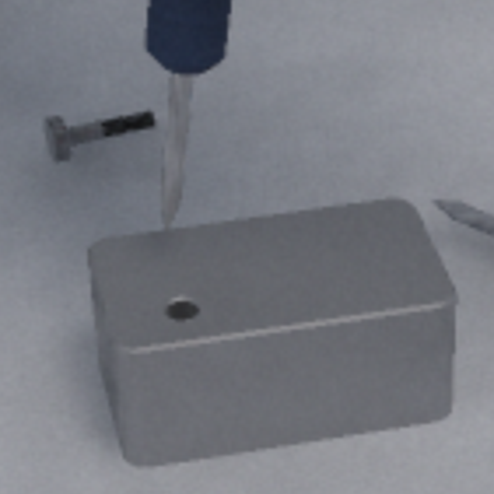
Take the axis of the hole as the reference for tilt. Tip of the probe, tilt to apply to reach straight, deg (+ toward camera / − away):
-4°
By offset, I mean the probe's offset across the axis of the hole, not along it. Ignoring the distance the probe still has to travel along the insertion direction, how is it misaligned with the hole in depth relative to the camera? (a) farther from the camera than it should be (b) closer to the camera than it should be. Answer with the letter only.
a
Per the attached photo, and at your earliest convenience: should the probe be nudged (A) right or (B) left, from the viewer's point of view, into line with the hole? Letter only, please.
A
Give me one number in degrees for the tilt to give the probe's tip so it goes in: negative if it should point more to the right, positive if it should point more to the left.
-9°
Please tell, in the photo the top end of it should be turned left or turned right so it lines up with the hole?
left
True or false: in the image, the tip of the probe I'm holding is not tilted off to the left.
False
